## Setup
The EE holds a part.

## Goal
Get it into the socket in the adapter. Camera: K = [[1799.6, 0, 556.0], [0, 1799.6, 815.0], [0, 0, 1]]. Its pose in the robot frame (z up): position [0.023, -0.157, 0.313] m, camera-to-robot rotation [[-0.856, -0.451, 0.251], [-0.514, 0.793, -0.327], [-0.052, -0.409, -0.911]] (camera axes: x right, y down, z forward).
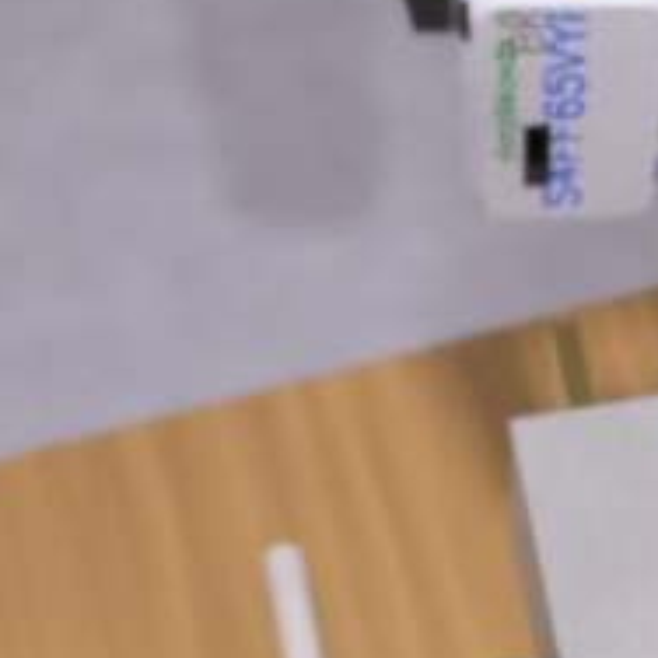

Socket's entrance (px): (536, 157)
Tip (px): (562, 344)
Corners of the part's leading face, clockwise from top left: (550, 323), (576, 319), (573, 363), (548, 367)
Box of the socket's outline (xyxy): [522, 124, 551, 187]
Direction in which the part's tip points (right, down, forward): [-0.19, -0.95, 0.25]
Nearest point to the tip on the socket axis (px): (543, 362)
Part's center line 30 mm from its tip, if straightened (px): (571, 617)
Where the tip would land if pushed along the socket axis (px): (554, 136)
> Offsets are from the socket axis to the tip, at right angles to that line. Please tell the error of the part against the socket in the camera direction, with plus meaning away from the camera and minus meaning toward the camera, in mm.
-3 mm
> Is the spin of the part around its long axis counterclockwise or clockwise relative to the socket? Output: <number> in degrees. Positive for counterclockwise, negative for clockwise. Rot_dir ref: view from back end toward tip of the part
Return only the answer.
0
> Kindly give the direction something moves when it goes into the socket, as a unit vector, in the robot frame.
[0.54, -0.84, 0.06]
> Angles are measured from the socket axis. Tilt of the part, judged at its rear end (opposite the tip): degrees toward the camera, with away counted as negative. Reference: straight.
-7°
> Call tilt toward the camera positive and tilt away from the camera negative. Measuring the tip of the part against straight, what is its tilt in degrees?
+7°
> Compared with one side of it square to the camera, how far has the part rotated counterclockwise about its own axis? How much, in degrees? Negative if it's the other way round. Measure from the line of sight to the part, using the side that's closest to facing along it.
-8
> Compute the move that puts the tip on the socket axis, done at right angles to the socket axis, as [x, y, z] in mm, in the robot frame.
[1.8, 1.0, -2.8]
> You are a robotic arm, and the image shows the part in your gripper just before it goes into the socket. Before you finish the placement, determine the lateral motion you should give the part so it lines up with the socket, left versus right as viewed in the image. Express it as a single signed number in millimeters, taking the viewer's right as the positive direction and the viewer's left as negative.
-2 mm
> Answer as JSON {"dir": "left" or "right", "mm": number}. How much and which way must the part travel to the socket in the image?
{"dir": "left", "mm": 2}
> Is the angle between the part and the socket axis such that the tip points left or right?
Left
